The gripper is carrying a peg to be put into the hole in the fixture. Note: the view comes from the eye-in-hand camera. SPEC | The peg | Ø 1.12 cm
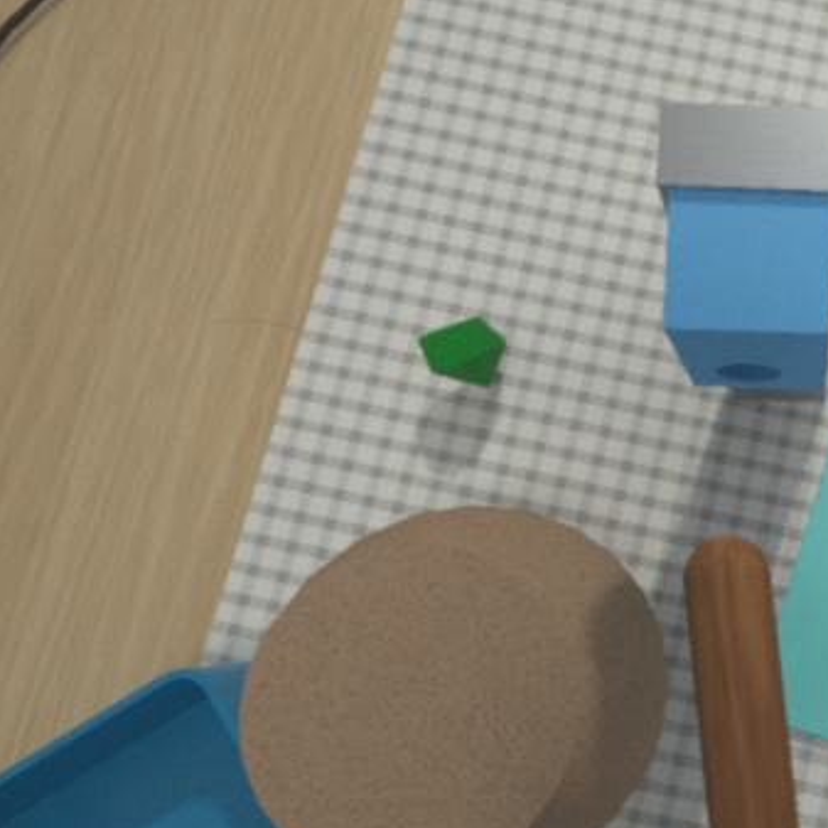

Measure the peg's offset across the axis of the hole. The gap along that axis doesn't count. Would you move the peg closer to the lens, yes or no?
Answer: No
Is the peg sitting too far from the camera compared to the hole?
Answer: No
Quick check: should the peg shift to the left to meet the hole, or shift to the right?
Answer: It should shift to the right.
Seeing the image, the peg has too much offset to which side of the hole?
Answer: The left
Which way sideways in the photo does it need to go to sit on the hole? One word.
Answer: right
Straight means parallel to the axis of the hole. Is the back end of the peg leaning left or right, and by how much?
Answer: Right, 8°
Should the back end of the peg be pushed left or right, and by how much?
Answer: Left, 8°
